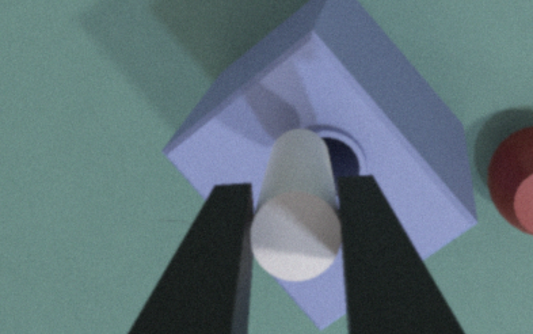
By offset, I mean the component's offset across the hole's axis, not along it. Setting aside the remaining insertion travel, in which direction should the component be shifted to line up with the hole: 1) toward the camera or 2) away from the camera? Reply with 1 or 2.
2
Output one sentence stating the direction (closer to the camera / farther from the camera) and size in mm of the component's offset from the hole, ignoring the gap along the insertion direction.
The component is 4.4 mm closer to the camera.
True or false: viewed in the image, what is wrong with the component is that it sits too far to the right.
False
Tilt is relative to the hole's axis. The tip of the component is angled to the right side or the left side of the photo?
It is angled to the left side.
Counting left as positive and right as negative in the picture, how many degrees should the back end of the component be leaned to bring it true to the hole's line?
6°
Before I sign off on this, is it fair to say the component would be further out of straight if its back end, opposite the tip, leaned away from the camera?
No
